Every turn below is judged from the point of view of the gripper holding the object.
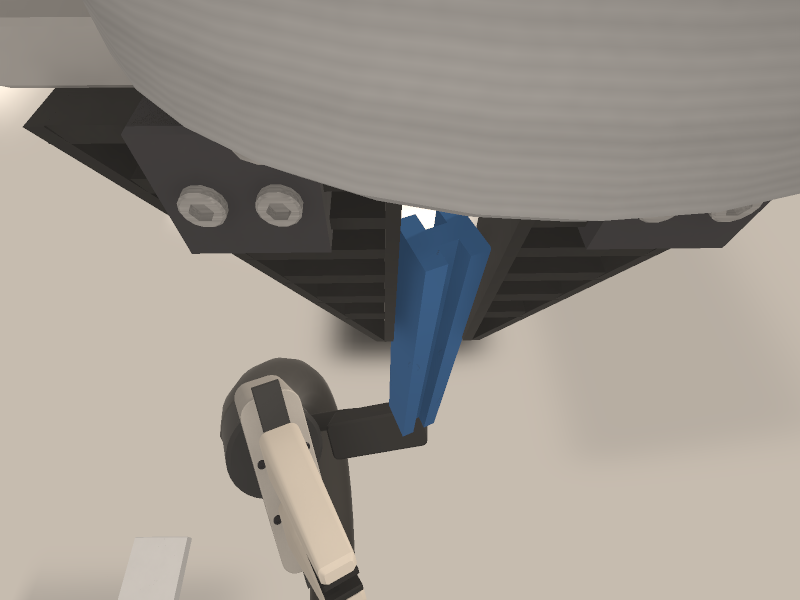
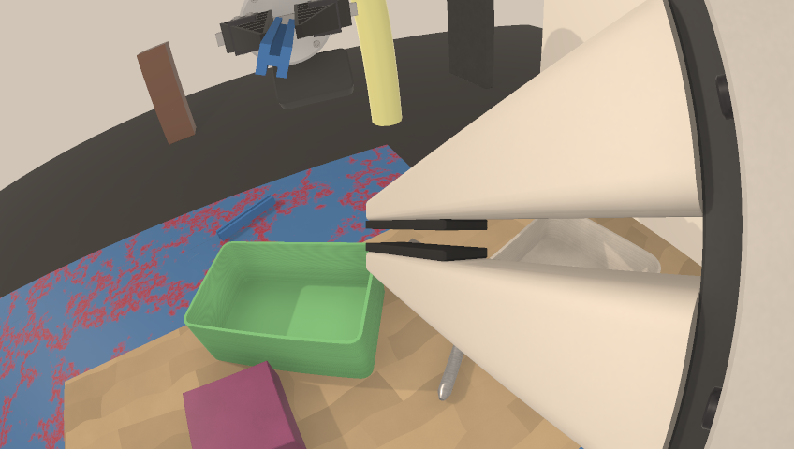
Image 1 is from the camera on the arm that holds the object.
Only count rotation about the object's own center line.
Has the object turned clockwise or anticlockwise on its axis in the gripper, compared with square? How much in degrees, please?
anticlockwise, 22°

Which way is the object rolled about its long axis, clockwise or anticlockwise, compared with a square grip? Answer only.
anticlockwise
